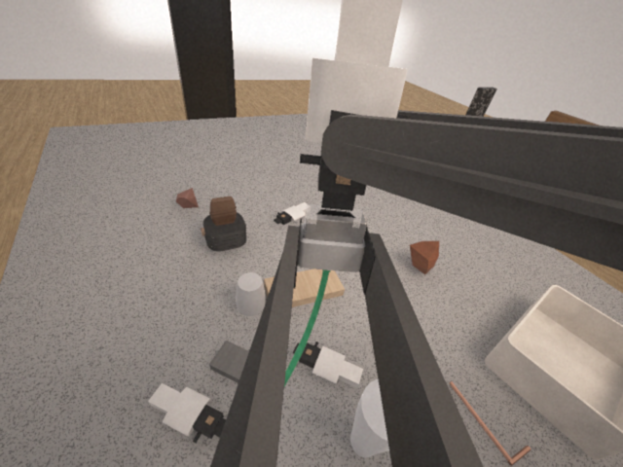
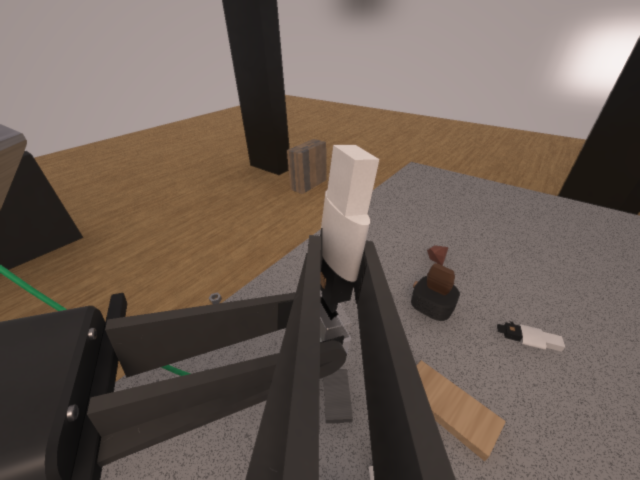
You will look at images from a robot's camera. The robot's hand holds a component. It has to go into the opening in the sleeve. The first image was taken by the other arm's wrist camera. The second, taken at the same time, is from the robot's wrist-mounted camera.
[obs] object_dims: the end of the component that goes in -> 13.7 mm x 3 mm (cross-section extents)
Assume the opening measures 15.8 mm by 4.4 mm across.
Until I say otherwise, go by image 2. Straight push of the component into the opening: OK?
Yes. It's lined up and straight, so push it straight in.
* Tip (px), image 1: (336, 208)
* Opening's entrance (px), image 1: (335, 213)
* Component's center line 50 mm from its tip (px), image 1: (358, 76)
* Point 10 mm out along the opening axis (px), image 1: (339, 191)
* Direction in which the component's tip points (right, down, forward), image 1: [-0.10, 0.85, 0.52]
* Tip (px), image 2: (329, 303)
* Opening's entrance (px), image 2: (328, 306)
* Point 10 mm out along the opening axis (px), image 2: (331, 291)
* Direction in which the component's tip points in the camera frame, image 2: [-0.11, 0.84, 0.53]
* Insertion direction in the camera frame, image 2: [-0.11, 0.84, 0.53]
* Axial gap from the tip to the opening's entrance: 2.5 mm
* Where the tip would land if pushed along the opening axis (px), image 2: (328, 306)
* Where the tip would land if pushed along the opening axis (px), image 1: (336, 213)
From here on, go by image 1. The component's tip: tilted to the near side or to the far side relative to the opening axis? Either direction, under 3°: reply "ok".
ok
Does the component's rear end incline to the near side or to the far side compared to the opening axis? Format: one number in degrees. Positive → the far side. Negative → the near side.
0
